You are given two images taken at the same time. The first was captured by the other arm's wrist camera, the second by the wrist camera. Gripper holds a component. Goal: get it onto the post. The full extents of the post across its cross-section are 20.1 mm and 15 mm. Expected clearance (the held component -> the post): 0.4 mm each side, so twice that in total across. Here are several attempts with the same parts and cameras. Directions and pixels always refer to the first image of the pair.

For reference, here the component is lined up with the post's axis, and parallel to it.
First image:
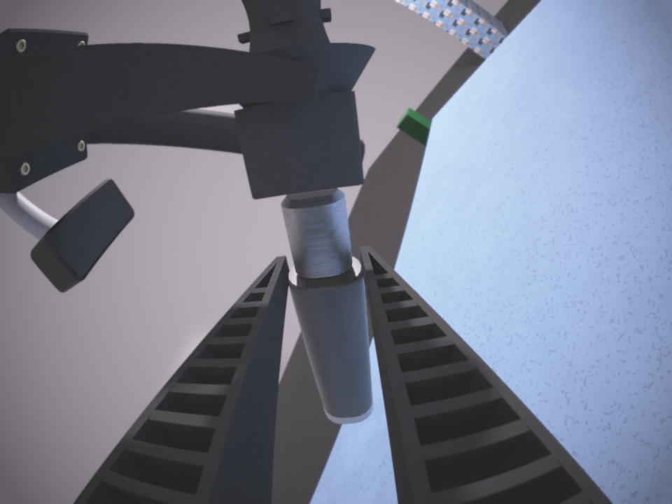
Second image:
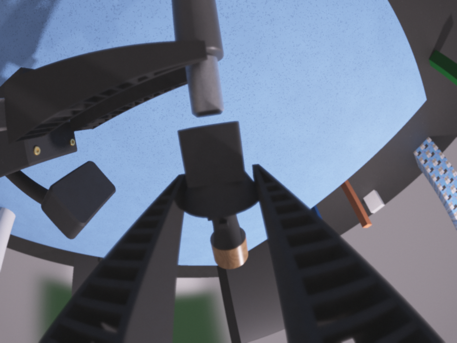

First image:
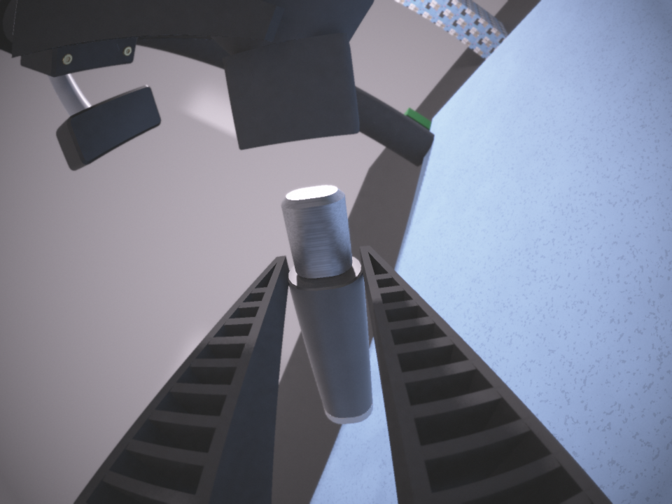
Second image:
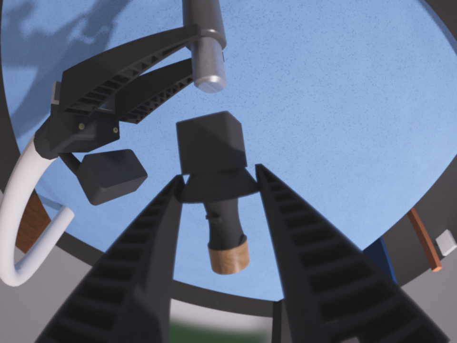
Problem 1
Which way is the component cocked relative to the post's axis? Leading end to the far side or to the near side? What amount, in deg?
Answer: 0°

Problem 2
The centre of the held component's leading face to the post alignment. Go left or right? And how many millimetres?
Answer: left, 0.6 mm

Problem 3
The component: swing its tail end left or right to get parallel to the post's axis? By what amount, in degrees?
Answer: 0°

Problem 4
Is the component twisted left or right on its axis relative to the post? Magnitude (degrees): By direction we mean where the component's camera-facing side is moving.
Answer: left, 6°

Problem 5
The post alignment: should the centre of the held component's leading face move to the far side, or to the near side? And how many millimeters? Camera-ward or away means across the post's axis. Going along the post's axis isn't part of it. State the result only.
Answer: far side, 2.8 mm
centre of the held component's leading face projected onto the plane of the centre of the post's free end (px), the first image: [314, 194]
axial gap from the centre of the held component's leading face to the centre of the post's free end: 18.3 mm

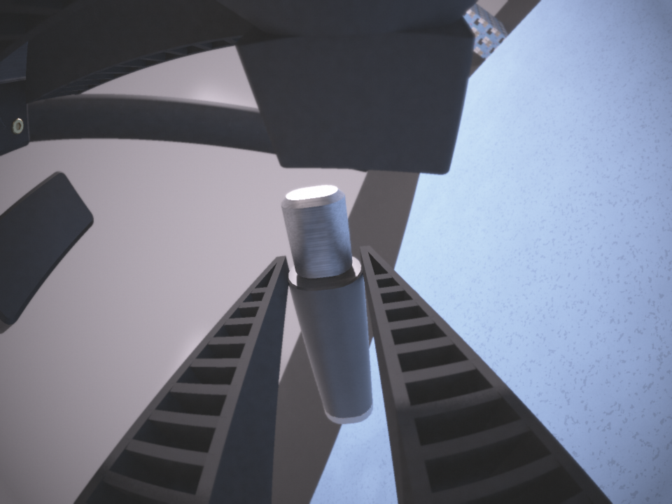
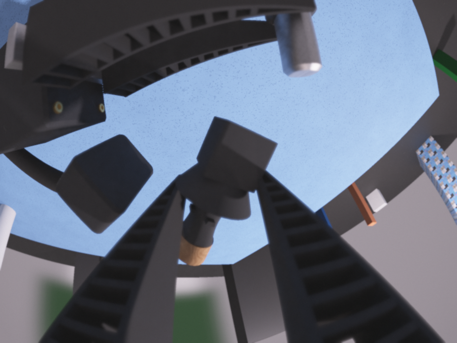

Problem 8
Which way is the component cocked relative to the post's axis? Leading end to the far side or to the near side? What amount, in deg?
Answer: far side, 32°

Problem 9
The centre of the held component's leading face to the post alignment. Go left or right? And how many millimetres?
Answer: left, 15.5 mm

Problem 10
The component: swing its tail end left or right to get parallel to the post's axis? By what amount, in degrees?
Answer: right, 2°

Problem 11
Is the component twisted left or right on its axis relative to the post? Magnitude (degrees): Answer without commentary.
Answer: left, 15°

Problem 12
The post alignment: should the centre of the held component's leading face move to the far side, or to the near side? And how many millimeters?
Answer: far side, 26.8 mm
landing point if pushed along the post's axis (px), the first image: [375, 220]
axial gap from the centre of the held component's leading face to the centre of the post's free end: 21.1 mm

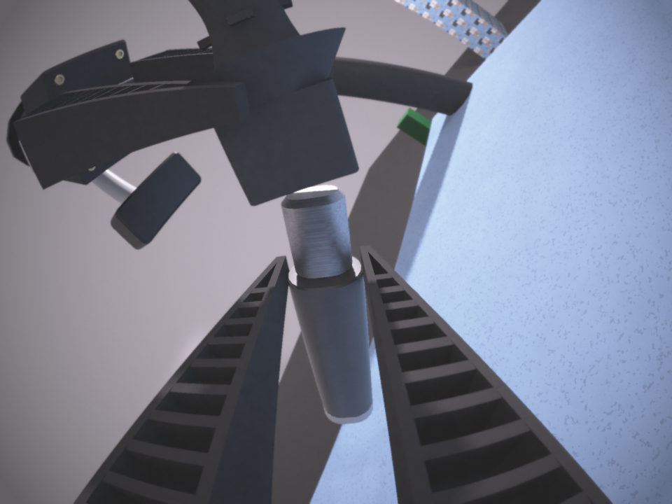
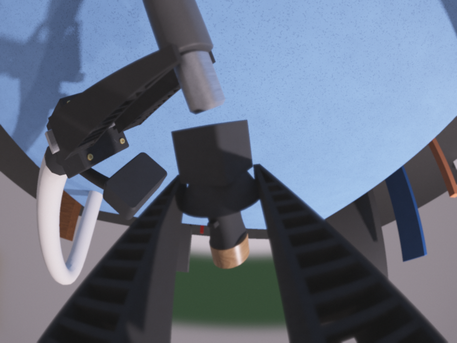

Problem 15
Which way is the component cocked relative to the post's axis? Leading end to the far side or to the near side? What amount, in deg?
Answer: far side, 7°

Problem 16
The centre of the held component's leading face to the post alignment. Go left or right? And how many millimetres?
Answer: right, 1.5 mm

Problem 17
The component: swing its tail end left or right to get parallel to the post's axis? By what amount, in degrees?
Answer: right, 10°

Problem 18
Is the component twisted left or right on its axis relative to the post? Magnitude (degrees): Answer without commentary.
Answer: right, 3°

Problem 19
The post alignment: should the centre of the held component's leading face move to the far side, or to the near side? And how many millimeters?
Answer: far side, 1.1 mm
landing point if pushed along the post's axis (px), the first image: [306, 194]
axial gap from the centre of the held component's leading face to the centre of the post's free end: 7.0 mm
